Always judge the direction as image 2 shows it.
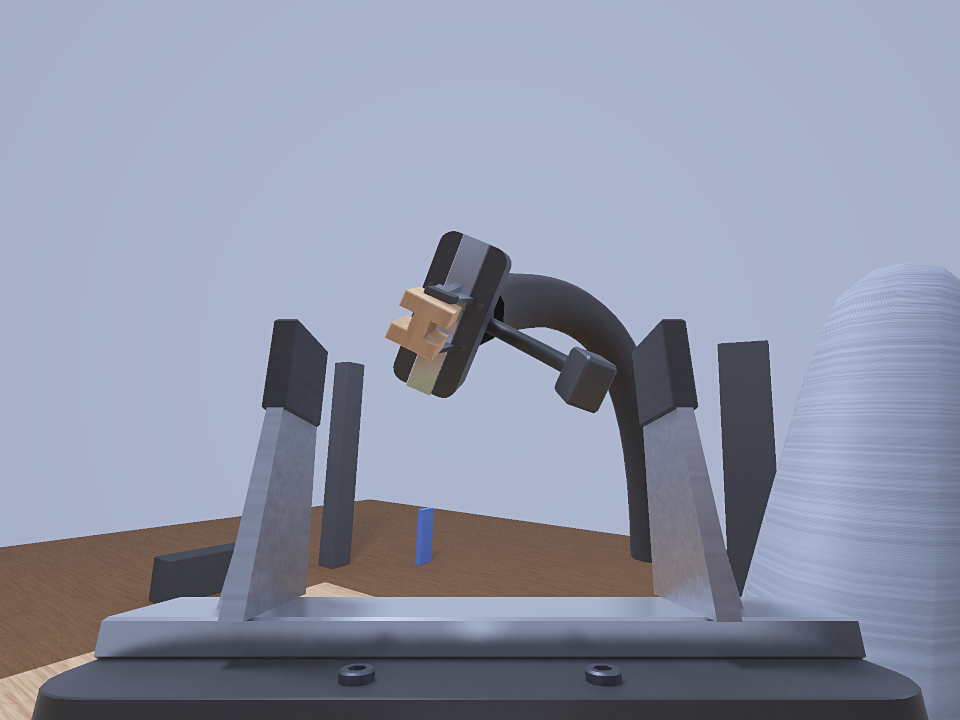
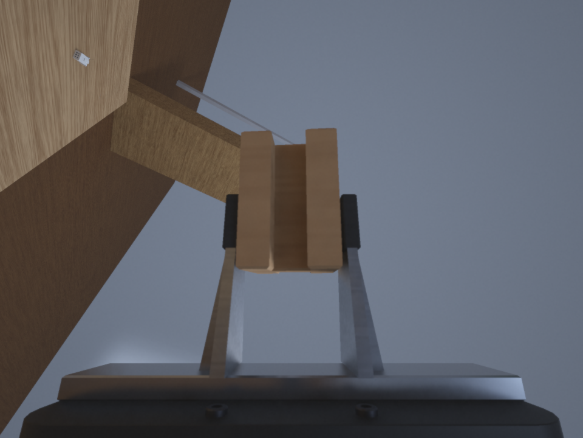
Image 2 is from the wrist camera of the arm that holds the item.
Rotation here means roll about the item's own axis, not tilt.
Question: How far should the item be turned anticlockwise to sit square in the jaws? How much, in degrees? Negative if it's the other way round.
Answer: -4.1
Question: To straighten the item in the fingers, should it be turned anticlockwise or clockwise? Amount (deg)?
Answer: clockwise, 4.1°
